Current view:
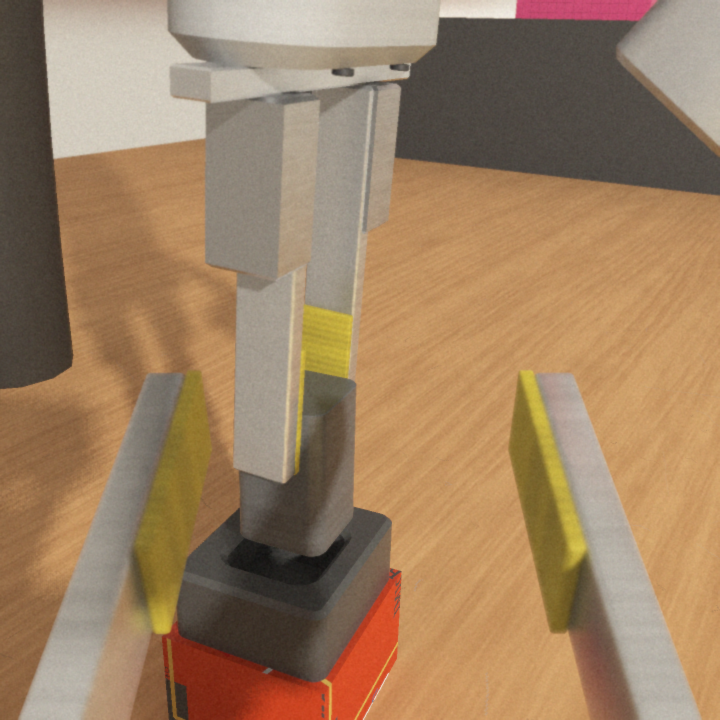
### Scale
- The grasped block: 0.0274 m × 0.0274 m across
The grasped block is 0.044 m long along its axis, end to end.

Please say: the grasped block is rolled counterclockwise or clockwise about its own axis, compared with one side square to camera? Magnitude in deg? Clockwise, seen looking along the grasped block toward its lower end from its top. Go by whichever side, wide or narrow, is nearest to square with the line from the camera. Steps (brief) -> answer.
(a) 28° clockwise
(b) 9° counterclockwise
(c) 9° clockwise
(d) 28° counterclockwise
Across its lower end, its midline runs from [258, 512] to [339, 534]
Square to the camera, that would run from [251, 524] to [343, 522]
So it's rolled about 28° clockwise
So: a

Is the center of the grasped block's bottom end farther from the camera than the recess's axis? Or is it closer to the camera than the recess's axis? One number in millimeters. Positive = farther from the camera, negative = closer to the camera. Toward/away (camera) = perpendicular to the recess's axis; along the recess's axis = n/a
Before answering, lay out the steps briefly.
Lower end at [298, 523], recess at [287, 544]
Gap along the axis ≈ 9.3 mm
Pushed straight in, it lands at [298, 549]
Its miss has a component of 5.7 px closer to the camera
Scale that way ≈ 1.94 px/mm
Offset = 5.7 / 1.94 = 2.9 mm
So: -2.9

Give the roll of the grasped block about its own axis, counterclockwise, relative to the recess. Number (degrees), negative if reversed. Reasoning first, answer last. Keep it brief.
Across its lower end, its midline runs from [258, 512] to [339, 534]
Matched to the recess, that would run from [258, 512] to [339, 534]
So it's rolled about 0°
So: 0

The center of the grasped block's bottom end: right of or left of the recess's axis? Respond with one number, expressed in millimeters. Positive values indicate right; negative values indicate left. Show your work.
Lower end at [298, 523], recess at [287, 544]
Gap along the axis ≈ 9.3 mm
Pushed straight in, it lands at [298, 549]
Its miss has a component of 11.0 px right
Scale that way ≈ 3.28 px/mm
Offset = 11.0 / 3.28 = 3.4 mm
So: +3.4

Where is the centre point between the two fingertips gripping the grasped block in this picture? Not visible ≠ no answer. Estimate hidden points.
[296, 443]

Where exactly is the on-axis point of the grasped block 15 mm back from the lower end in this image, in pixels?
[297, 480]

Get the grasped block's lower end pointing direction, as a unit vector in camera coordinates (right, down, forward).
[-0.03, 0.92, 0.38]

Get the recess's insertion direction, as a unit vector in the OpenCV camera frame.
[-0.03, 0.92, 0.38]

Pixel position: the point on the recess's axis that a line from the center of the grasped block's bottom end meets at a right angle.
[286, 518]

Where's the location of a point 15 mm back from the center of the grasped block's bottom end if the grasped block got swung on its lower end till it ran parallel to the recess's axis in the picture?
[297, 480]
